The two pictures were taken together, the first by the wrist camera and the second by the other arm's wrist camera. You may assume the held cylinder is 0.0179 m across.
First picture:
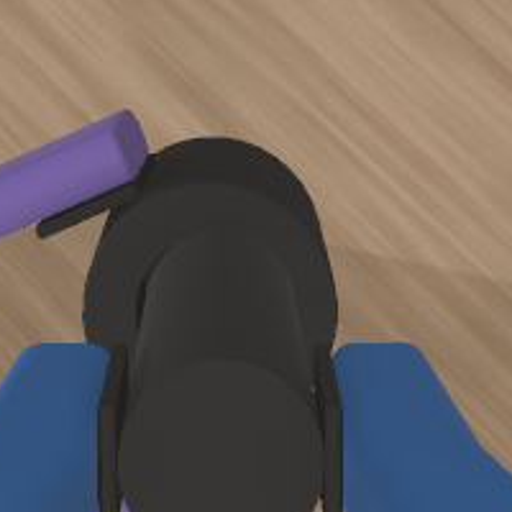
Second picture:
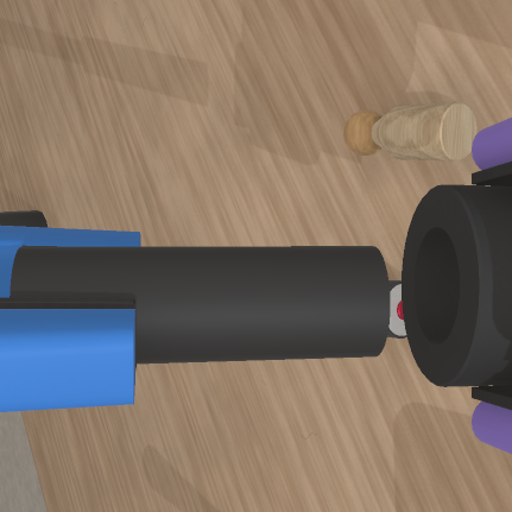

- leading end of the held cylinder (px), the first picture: [220, 304]
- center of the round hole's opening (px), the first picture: [209, 311]
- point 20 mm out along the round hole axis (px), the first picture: [207, 360]
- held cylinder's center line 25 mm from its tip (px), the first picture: [220, 366]
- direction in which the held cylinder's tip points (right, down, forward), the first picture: [0.01, 0.03, 1.00]
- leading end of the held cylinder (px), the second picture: [372, 301]
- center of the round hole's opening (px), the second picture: [434, 285]
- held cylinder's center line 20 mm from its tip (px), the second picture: [249, 303]
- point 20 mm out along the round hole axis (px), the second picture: [313, 285]
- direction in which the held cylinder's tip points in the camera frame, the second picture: [0.98, -0.01, 0.17]
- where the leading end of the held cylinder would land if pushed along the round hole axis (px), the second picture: [428, 301]
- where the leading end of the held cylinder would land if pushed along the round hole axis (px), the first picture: [220, 284]

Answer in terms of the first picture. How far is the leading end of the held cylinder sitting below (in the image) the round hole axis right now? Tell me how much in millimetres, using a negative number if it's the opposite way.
-3

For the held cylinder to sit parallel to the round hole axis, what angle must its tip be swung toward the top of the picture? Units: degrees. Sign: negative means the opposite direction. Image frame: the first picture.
+1

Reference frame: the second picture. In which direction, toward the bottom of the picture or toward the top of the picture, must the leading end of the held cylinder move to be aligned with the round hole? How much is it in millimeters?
2 mm up

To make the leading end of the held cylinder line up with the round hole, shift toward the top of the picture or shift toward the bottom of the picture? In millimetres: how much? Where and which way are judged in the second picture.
2 mm up

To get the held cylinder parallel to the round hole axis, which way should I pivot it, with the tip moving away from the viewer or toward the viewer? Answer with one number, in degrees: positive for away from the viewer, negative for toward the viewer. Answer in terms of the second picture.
+1
